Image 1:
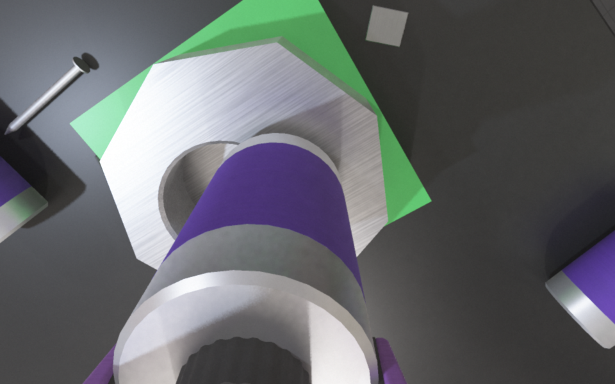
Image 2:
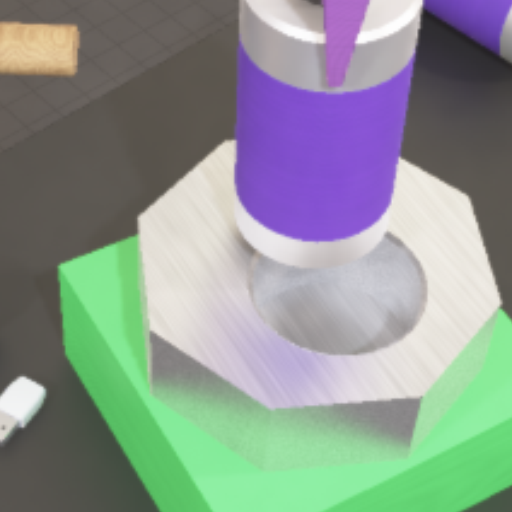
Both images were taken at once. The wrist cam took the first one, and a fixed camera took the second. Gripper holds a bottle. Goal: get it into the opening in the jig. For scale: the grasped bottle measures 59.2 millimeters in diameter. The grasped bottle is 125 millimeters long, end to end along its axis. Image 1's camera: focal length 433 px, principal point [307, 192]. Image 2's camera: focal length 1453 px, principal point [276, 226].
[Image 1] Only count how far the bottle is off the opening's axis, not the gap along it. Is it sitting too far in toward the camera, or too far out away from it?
Too far in toward the camera

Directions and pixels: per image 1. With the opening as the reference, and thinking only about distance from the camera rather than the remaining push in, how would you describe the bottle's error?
Closer to the camera than the target

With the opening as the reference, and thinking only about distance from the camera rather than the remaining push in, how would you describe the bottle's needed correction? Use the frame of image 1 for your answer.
Further from the camera

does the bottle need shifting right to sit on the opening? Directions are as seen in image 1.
no
